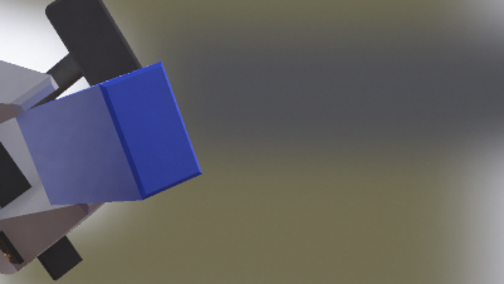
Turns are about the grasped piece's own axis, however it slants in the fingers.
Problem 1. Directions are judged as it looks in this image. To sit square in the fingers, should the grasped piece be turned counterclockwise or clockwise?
Counterclockwise

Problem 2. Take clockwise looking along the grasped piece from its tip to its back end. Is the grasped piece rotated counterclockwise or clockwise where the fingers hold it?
Clockwise
